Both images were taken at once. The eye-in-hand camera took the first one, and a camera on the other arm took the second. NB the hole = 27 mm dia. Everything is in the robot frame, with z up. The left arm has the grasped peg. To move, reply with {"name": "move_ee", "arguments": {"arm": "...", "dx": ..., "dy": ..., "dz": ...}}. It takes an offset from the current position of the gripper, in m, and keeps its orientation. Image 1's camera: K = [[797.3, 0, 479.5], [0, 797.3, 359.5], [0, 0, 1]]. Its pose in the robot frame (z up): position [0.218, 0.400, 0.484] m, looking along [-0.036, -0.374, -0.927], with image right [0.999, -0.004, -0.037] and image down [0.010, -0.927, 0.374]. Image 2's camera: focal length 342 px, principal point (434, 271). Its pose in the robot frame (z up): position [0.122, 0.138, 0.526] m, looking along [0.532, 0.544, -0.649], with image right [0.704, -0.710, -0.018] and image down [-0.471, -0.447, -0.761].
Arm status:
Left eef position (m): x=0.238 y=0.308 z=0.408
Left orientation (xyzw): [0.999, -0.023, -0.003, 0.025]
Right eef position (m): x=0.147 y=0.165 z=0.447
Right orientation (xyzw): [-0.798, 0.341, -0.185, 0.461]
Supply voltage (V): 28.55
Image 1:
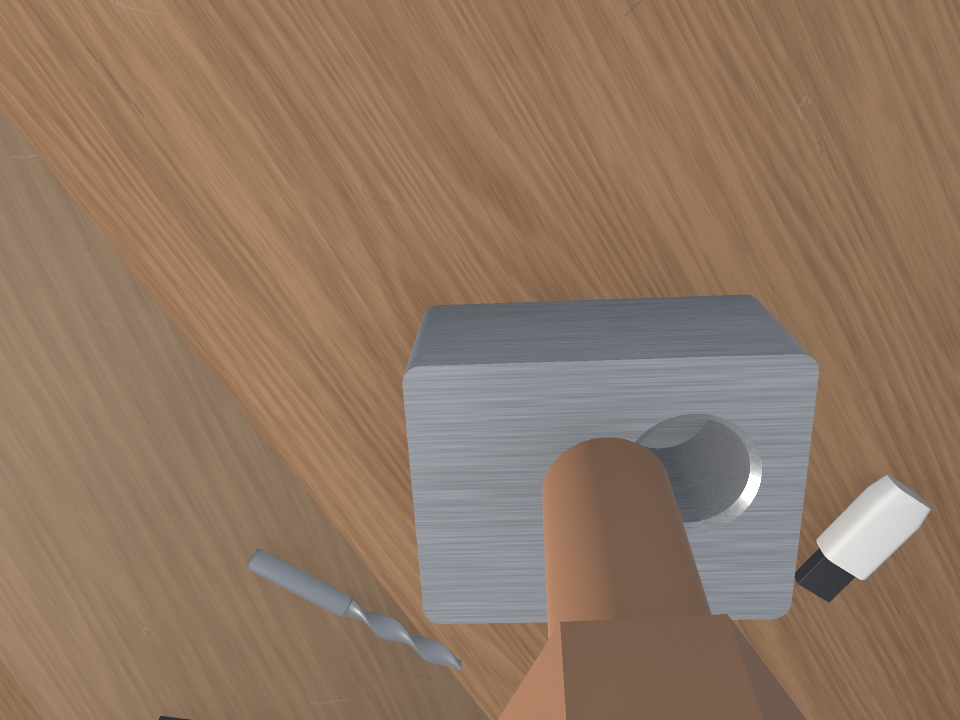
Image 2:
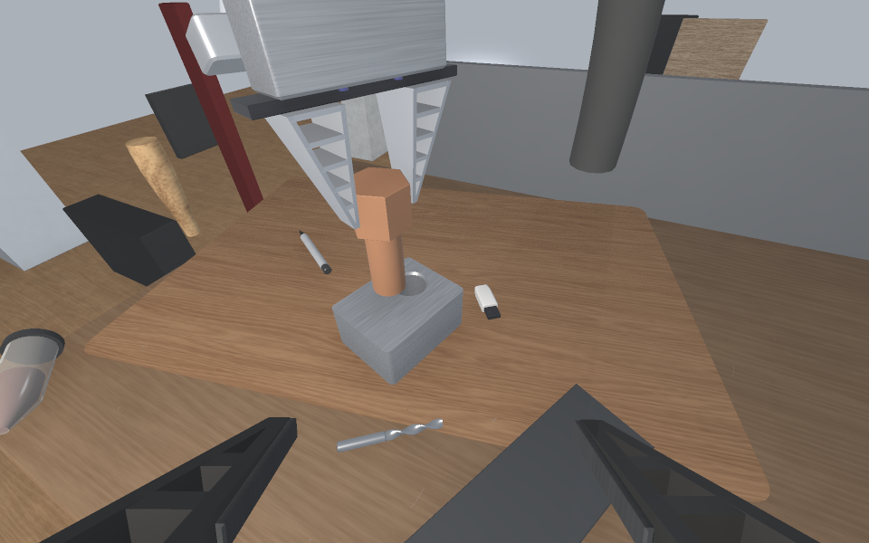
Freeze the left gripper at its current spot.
{"name": "move_ee", "arguments": {"arm": "left", "dx": 0.000, "dy": 0.000, "dz": 0.000}}
